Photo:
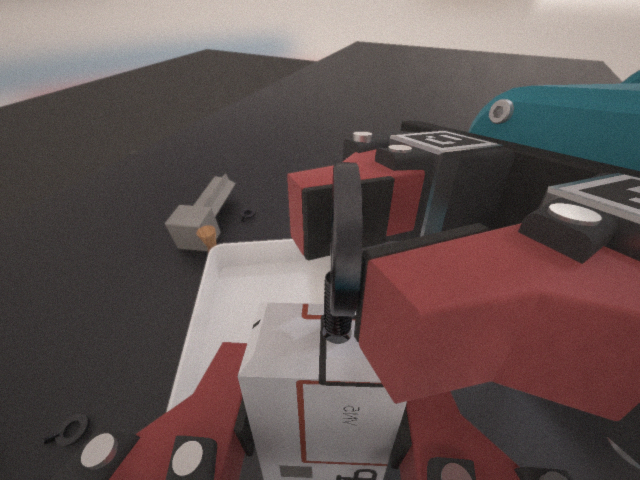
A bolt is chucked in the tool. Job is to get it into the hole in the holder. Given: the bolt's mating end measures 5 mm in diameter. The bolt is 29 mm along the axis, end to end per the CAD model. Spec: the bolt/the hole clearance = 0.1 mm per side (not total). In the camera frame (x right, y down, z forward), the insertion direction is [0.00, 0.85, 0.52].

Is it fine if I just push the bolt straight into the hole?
Yes. It's lined up and straight, so guide it straight in.
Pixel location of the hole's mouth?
[337, 331]
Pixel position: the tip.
[337, 326]
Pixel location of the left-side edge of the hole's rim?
[322, 330]
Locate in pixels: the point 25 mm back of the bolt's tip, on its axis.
[344, 193]
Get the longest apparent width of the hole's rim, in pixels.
29 px
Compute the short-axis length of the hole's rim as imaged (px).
23 px
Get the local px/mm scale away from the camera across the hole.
4.5
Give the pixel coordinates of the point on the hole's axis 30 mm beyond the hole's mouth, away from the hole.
[346, 165]
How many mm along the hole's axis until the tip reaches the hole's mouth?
1.4 mm
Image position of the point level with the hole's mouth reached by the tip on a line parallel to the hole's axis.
[337, 331]
